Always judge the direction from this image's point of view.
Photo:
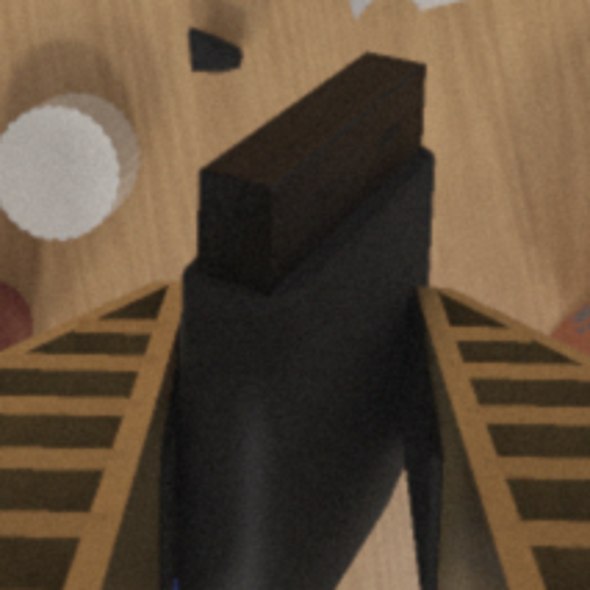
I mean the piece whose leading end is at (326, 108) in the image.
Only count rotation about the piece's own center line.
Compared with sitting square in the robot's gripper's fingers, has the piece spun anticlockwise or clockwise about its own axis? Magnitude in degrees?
Clockwise, 28°
